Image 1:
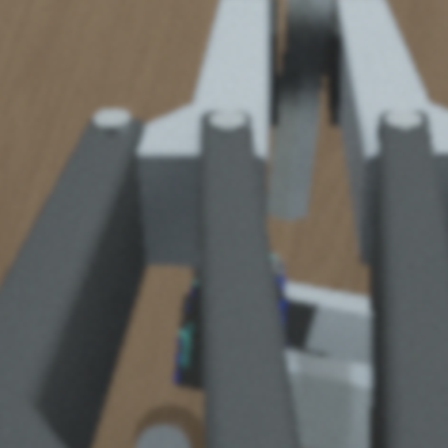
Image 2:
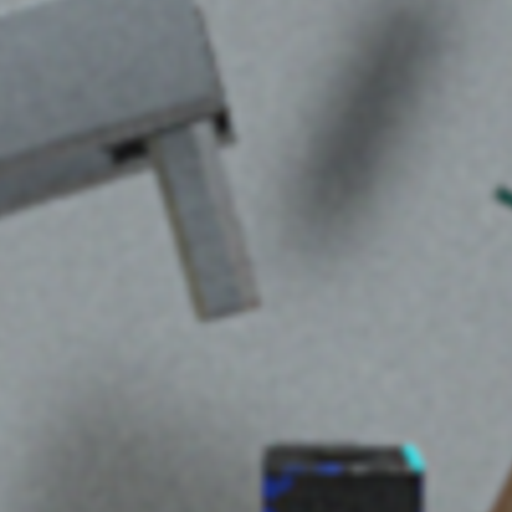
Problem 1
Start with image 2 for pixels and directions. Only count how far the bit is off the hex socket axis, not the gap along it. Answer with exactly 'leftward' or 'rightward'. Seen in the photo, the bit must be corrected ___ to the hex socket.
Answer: rightward
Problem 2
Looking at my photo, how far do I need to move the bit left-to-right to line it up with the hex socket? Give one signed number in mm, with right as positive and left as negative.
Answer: +14 mm
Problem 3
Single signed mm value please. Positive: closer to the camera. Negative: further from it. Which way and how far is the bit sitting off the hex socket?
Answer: 7
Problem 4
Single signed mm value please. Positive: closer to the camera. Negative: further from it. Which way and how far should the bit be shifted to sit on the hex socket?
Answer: -7
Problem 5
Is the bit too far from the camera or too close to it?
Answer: Too close to the camera, by 7 mm.
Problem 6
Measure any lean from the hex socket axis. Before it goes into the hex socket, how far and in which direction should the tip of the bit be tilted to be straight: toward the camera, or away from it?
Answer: 3.4° away from the camera
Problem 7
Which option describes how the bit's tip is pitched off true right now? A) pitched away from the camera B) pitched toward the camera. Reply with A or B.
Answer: B
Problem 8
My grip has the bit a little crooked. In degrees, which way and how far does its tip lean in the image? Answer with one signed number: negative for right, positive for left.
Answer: -16.0°
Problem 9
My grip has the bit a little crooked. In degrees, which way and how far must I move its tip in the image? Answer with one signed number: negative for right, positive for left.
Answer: 16.0°
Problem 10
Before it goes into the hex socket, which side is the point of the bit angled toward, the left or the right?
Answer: It's angled toward the right.
